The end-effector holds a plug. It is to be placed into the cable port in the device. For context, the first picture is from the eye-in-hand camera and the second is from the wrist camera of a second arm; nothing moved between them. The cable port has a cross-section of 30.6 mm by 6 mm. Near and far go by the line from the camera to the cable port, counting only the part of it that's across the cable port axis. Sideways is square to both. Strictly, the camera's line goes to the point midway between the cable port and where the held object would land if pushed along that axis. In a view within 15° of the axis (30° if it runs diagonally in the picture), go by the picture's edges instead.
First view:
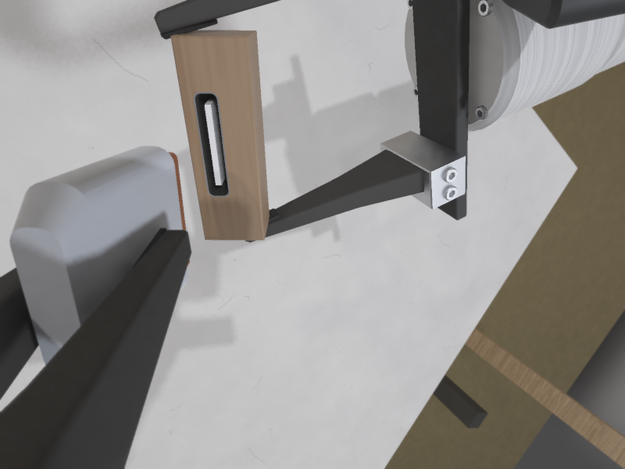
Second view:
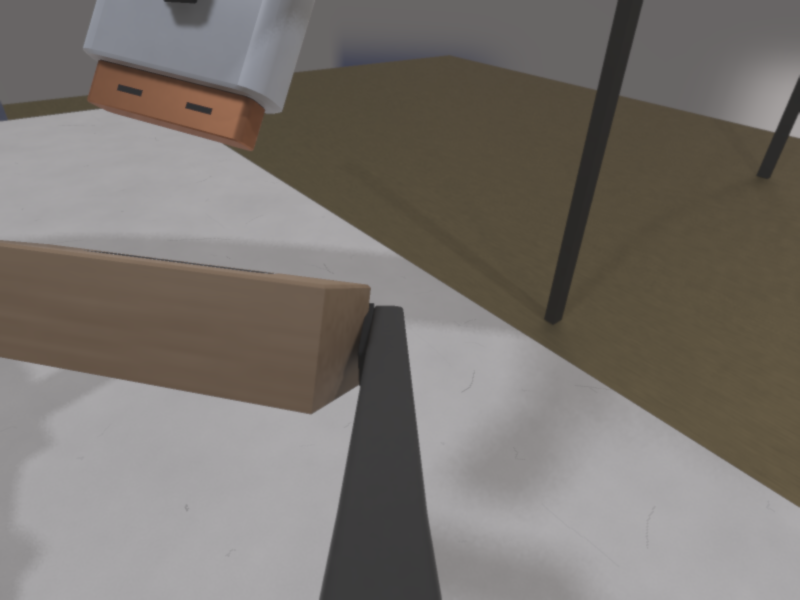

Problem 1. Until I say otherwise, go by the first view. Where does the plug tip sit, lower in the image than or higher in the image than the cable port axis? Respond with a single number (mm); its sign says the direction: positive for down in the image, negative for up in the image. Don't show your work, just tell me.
8.9
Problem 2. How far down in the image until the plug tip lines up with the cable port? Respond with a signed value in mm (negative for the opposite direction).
-8.9
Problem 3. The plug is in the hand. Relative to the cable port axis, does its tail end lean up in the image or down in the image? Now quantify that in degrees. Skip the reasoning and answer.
up, 10°
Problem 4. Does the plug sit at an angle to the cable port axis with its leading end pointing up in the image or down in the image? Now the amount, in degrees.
down, 10°
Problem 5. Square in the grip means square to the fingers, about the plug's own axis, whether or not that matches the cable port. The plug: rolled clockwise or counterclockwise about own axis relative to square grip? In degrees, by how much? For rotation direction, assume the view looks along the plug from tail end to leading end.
0°
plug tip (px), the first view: [173, 211]
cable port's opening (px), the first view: [212, 148]
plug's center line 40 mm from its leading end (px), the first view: [76, 289]
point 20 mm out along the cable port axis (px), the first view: [194, 175]
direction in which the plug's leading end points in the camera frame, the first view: [0.06, -0.37, 0.93]
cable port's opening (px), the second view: [179, 262]
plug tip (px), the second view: [169, 126]
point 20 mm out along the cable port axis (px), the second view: [192, 133]
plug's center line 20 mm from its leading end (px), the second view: [202, 11]
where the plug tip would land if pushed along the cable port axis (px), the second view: [156, 257]
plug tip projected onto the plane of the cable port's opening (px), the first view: [196, 176]
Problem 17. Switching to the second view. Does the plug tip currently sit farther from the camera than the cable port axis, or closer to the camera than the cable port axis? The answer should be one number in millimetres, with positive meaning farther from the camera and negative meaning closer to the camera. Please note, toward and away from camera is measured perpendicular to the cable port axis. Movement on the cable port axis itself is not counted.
10.2
